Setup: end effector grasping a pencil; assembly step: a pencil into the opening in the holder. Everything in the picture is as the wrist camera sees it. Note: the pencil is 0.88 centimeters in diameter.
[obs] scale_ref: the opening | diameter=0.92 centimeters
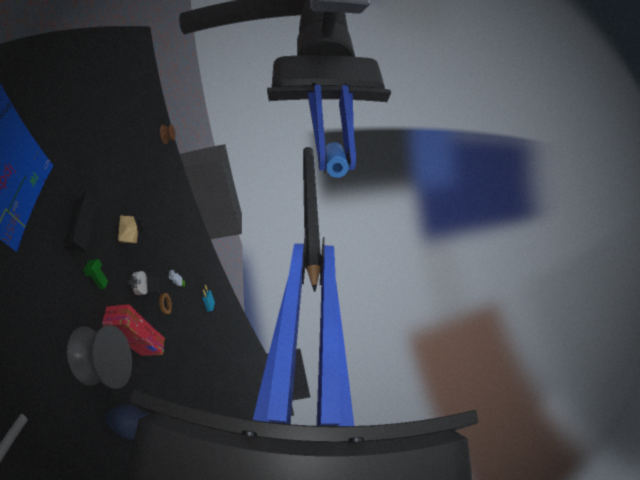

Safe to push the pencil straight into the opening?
No. Tilt the pencil's tail end 15.7° towards the camera, pivoting on its leading end. Shift the pencil 24 mm right and 19 mm away from the camera. Then guide it straight in.
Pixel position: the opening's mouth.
[337, 167]
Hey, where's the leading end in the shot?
[308, 150]
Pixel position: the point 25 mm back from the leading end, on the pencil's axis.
[308, 168]
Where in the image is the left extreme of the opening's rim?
[332, 168]
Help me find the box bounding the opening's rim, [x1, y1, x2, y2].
[332, 162, 342, 172]
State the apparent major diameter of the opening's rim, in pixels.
11
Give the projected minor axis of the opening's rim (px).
10
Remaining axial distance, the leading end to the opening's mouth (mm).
3 mm
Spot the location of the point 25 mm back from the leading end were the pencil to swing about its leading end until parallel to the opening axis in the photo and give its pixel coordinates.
[307, 160]
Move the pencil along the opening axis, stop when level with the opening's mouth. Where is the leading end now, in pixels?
[308, 149]
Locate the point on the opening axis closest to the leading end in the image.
[337, 168]
